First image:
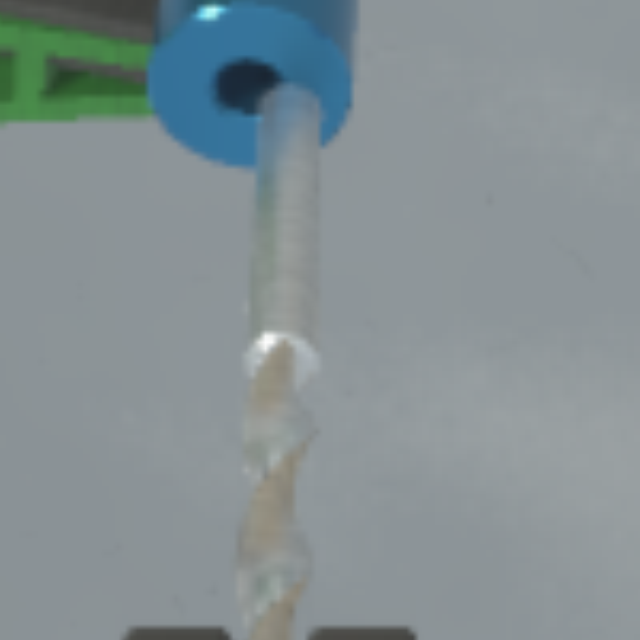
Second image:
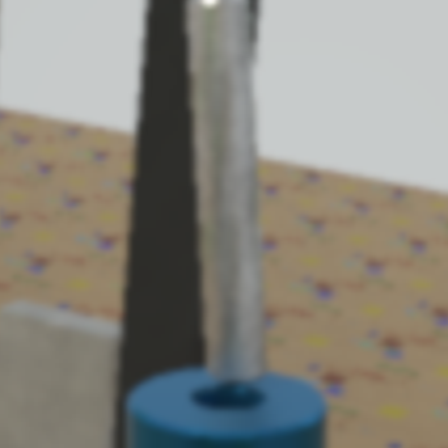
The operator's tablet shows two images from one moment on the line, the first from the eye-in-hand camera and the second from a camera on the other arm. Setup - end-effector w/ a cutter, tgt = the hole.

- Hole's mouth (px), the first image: [249, 91]
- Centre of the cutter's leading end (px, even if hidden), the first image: [290, 107]
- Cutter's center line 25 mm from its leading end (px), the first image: [284, 282]
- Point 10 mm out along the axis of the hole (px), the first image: [240, 163]
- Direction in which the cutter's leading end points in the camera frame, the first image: [-0.01, -0.56, 0.83]
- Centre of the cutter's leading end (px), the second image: [238, 377]
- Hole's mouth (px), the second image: [228, 397]
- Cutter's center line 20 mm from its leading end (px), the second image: [227, 165]
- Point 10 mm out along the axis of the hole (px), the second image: [231, 291]
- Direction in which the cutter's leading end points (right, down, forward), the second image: [0.04, 0.98, 0.18]
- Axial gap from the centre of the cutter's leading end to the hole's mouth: 0.7 mm
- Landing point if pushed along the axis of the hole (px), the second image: [238, 384]
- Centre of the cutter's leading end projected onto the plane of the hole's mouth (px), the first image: [290, 102]
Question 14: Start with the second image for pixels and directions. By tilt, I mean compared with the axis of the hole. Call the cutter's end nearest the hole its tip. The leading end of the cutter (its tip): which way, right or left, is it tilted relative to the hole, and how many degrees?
Right, 4°
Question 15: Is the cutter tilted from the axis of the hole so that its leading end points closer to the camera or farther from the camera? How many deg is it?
2° closer
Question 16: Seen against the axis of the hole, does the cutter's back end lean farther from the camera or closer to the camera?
Farther
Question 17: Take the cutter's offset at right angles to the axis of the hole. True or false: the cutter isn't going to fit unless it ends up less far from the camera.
True
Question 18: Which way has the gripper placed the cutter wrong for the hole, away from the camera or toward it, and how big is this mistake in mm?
Away from the camera, 3.7 mm.
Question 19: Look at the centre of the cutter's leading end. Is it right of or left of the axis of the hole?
Right
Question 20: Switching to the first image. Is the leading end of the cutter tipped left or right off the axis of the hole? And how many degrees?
2° left
